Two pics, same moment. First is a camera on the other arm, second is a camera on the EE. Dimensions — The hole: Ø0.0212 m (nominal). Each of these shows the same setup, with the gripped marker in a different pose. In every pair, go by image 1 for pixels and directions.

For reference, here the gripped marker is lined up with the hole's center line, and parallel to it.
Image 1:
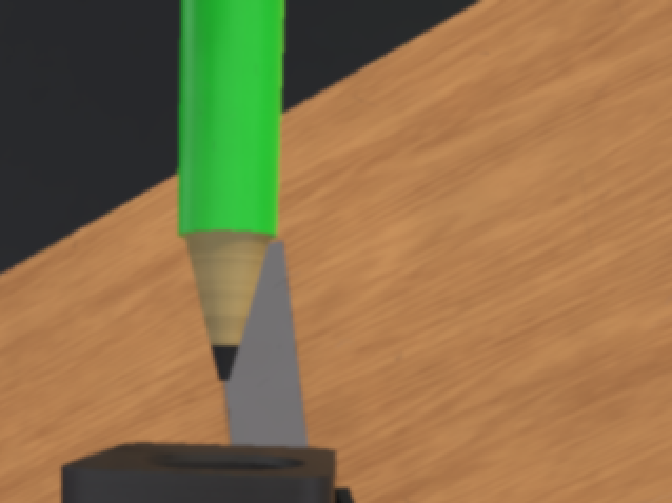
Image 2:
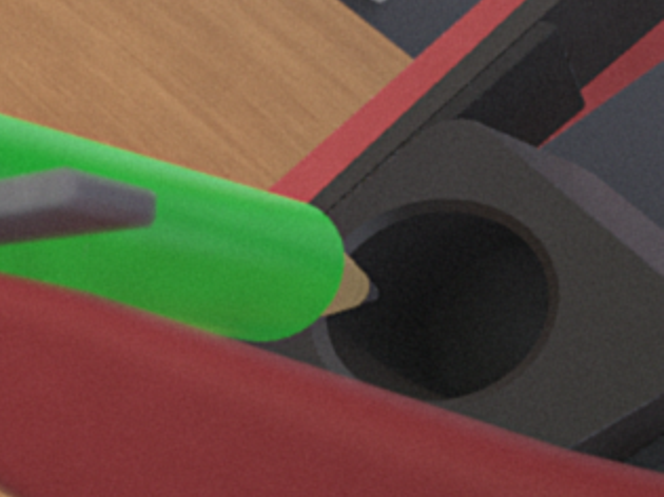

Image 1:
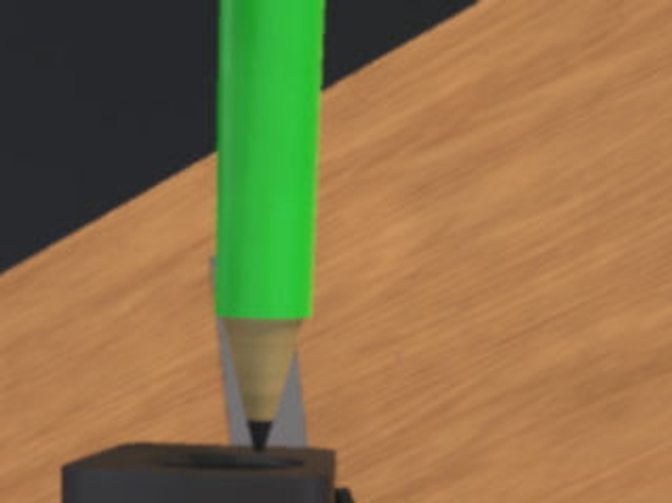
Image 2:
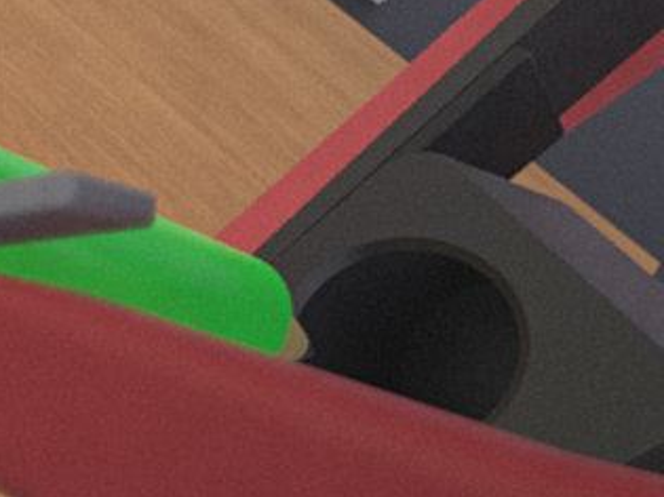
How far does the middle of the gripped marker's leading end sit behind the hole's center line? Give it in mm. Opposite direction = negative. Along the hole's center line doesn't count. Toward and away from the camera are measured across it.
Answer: 5

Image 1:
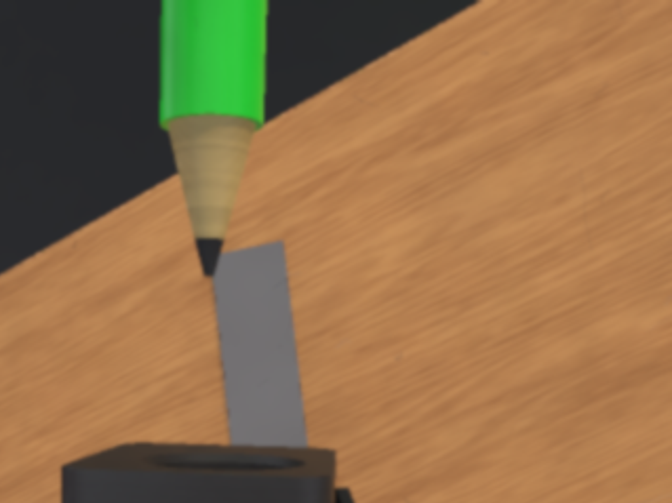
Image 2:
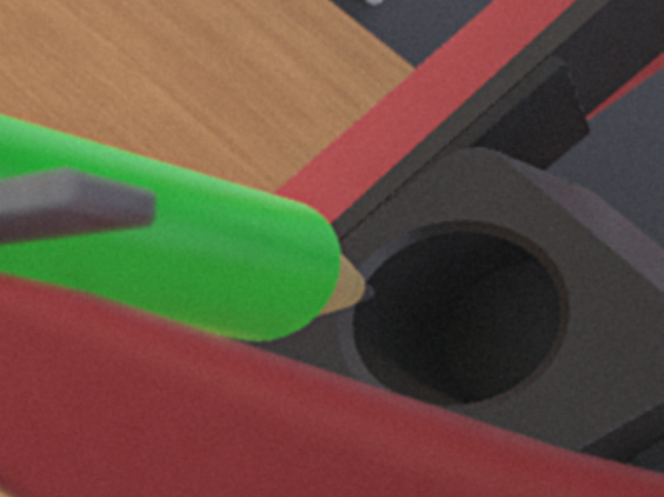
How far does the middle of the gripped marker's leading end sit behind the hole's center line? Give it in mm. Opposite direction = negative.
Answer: -2

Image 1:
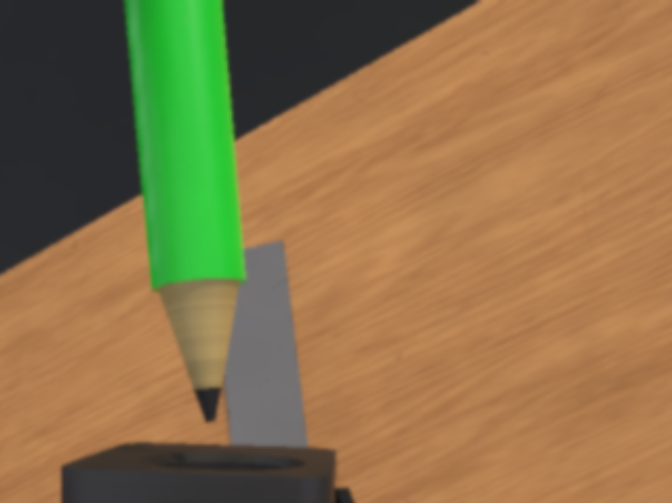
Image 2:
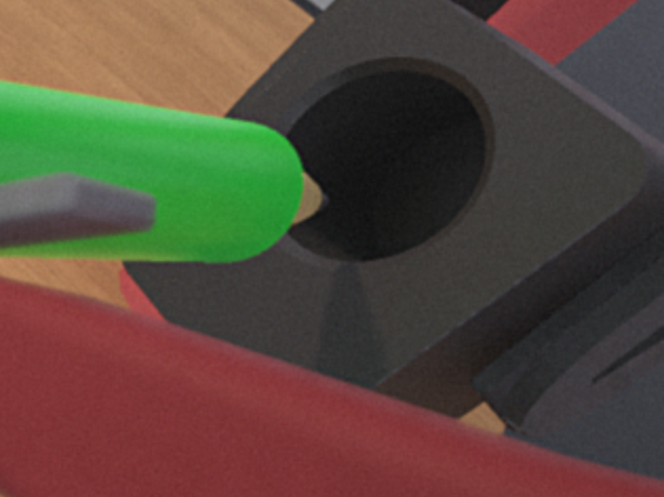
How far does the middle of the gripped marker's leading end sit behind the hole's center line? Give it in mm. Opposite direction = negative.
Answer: 5
